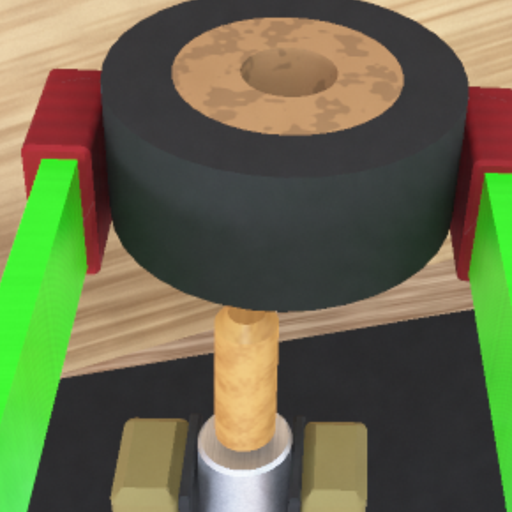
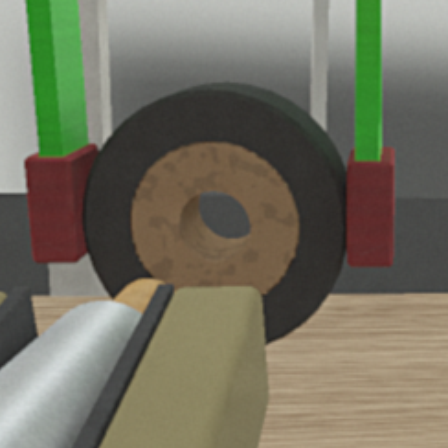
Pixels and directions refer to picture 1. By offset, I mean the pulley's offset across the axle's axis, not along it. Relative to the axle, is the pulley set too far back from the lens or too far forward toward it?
Too far forward toward the lens, 7.2 mm.

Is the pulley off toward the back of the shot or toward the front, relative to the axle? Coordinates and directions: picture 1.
Toward the front

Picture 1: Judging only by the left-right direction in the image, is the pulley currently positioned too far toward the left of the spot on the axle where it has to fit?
No
